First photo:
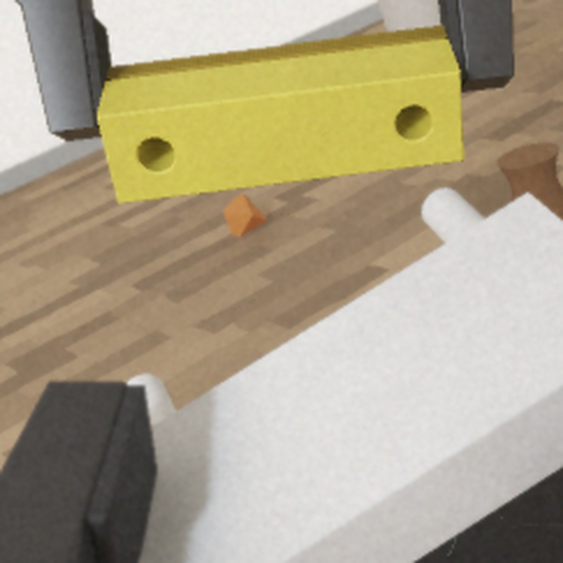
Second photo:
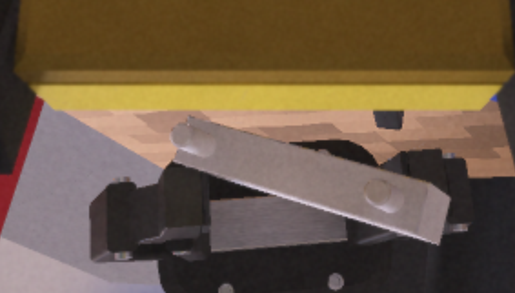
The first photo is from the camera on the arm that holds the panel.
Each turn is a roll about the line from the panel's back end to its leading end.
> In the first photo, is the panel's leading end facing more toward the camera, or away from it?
Away
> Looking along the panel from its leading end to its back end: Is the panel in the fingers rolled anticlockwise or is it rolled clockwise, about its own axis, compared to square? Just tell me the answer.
Clockwise
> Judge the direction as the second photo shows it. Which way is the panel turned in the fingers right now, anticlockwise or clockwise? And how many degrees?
Clockwise, 23 deg
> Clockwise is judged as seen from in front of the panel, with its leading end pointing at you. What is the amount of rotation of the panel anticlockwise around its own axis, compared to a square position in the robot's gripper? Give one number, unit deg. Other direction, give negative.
-23
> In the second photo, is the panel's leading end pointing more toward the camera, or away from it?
Toward
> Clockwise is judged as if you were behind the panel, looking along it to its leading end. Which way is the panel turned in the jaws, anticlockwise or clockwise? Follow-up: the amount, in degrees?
Anticlockwise, 23 deg
